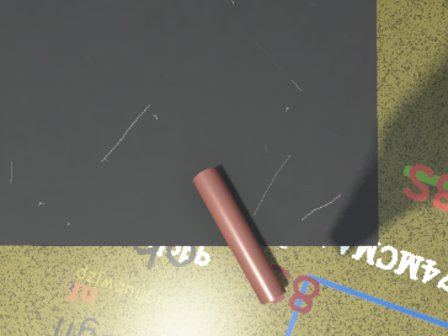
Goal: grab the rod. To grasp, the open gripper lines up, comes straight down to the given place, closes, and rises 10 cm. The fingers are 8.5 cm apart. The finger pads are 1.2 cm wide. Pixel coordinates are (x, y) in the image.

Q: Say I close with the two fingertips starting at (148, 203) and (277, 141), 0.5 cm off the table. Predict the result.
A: It's held firmly, and lifts cleanly.
